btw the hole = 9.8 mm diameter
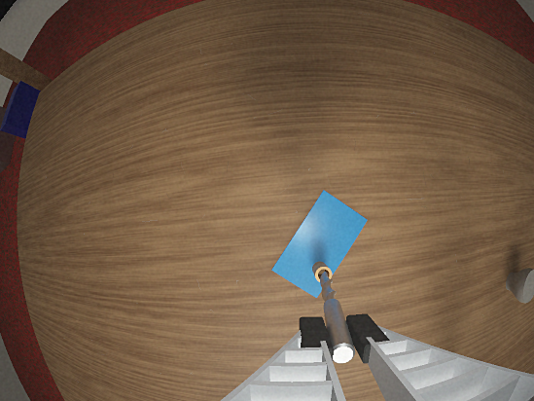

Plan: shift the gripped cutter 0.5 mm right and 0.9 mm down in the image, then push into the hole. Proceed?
No. Swing the gripped cutter's tail end 5° right and 3° up in the image, pivoting on its leading end. Then make that move, and guide it straight in.
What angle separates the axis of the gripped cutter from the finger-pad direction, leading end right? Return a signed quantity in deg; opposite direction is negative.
5
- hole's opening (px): [323, 274]
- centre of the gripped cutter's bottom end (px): [325, 277]
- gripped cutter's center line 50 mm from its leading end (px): [331, 301]
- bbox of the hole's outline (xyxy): [317, 269, 329, 280]
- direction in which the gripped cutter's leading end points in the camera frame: [0.08, -0.06, 0.99]
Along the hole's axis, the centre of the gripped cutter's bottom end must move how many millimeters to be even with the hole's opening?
Can't tell exactly from nearly end-on: about 0 to 15 mm. A look from the side would settle it.
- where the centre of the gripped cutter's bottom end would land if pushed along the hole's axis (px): [323, 273]
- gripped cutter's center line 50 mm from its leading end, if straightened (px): [338, 296]
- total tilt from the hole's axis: 6°
